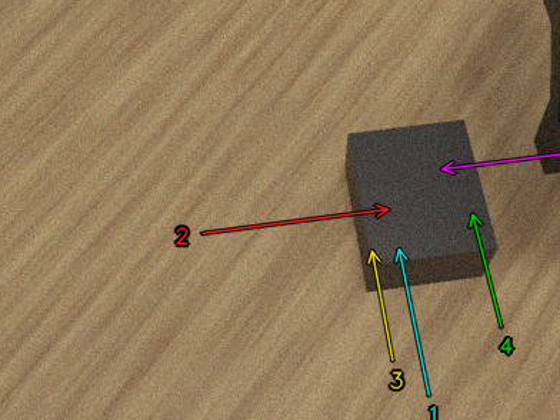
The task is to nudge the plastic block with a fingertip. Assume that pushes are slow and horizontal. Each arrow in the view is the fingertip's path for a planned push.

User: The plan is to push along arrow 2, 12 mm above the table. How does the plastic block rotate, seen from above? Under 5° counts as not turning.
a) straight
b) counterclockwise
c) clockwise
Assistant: a
